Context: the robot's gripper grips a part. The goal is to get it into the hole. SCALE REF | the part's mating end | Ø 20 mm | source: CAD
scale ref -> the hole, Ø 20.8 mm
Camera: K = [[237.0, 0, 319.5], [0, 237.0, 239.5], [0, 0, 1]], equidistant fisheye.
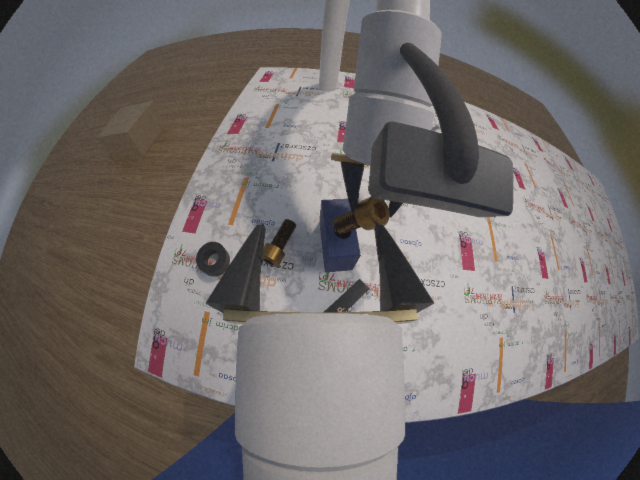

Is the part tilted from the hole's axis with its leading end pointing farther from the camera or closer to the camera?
farther

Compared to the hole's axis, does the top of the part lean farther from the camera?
no

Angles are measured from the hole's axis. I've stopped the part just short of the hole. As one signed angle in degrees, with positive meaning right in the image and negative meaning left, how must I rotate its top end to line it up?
-32°

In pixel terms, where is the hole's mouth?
(343, 230)

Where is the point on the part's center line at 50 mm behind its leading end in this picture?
(369, 214)

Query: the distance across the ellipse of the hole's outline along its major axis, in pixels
17 px

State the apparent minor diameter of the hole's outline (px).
15 px

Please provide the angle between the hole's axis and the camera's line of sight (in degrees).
28°

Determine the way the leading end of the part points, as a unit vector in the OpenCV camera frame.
[-0.54, 0.18, 0.82]

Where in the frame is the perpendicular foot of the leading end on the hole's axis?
(344, 226)
